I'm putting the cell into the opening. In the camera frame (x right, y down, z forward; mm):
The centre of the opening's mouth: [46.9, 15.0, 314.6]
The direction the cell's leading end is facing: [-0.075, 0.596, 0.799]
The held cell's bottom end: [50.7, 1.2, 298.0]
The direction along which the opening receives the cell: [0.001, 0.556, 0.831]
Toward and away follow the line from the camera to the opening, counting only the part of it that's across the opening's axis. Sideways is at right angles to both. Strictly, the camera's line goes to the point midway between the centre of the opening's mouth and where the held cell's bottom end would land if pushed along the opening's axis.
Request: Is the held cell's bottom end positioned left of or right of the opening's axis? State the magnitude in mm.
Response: 3.1 mm right
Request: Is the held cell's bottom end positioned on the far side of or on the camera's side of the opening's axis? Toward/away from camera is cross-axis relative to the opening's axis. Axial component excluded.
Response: far side
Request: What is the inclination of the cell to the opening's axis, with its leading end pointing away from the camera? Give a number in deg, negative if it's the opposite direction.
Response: -4
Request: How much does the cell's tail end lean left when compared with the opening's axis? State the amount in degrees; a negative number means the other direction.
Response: -3
